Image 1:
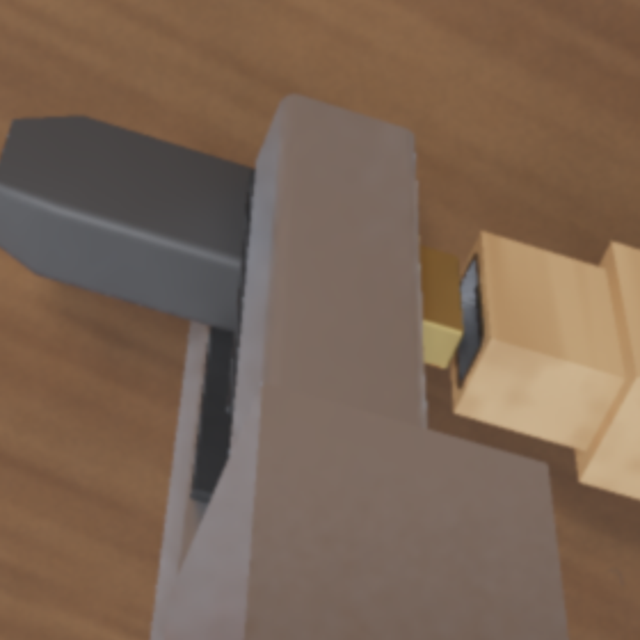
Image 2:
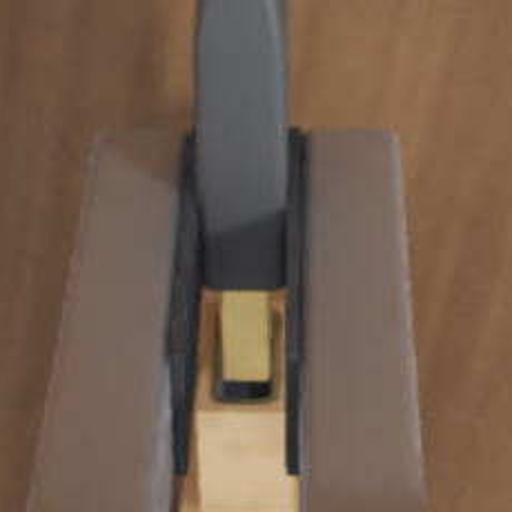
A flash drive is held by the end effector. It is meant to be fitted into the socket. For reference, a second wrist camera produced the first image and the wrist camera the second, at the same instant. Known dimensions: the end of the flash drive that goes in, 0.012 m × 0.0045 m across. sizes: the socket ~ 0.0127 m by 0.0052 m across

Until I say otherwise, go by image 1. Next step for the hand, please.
It's lined up and straight, so guide it straight in.
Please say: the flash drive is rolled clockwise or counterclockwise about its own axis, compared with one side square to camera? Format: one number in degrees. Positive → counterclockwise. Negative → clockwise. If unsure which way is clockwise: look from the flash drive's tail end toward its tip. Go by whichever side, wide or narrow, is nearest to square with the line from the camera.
-35
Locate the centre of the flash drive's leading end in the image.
[453, 311]
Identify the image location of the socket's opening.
[468, 319]
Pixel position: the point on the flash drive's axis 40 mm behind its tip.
[39, 186]
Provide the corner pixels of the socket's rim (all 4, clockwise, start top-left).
[475, 257], [482, 341], [460, 384], [455, 298]
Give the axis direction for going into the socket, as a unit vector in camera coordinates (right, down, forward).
[0.94, 0.31, 0.16]
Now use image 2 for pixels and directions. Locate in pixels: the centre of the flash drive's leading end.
[248, 341]
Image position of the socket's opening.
[246, 355]
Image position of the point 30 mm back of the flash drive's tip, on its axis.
[243, 81]
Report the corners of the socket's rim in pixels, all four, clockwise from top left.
[223, 313], [274, 313], [272, 398], [217, 398]
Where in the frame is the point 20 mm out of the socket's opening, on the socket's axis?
[243, 188]
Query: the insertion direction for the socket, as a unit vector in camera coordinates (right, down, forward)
[0.00, 0.88, 0.47]
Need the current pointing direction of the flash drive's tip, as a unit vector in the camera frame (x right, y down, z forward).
[0.00, 0.88, 0.47]
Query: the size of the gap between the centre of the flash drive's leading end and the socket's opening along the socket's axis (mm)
1 mm
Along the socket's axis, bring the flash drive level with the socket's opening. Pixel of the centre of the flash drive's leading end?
[248, 353]
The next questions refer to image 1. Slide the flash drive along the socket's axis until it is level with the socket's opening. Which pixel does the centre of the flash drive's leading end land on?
[468, 316]
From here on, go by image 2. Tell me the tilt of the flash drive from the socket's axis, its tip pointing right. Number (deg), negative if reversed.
0
